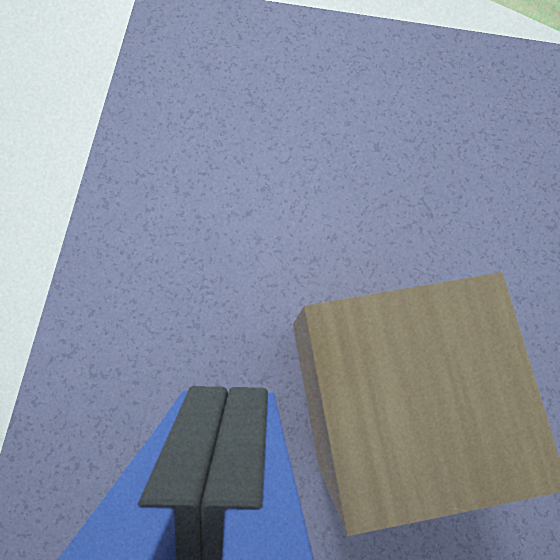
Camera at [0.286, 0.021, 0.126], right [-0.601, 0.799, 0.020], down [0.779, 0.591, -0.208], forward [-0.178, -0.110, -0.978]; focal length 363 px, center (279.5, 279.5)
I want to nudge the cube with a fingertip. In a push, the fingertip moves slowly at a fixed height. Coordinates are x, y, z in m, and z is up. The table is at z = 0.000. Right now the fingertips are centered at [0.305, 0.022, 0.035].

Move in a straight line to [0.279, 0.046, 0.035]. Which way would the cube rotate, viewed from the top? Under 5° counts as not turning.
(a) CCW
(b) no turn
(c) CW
b

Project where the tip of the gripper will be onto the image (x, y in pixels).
[372, 396]

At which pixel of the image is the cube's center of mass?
[395, 385]

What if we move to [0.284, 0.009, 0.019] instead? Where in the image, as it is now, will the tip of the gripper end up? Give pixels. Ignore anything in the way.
[243, 324]

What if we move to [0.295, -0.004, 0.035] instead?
[170, 327]

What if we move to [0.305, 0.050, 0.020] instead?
[316, 480]
